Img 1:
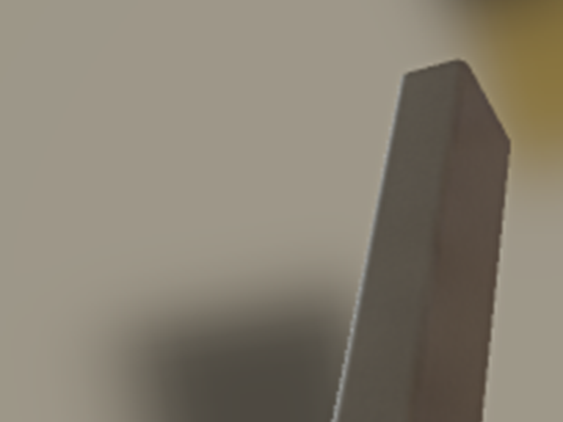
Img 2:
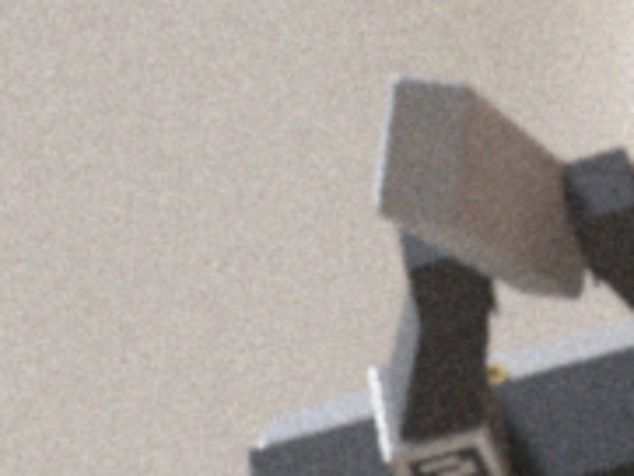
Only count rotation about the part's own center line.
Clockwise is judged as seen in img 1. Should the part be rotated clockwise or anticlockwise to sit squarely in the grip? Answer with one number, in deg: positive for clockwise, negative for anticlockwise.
22.6
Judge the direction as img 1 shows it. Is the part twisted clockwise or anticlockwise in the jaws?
anticlockwise
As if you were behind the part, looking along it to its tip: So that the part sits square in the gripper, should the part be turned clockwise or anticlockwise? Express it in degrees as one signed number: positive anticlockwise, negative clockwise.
-22.6
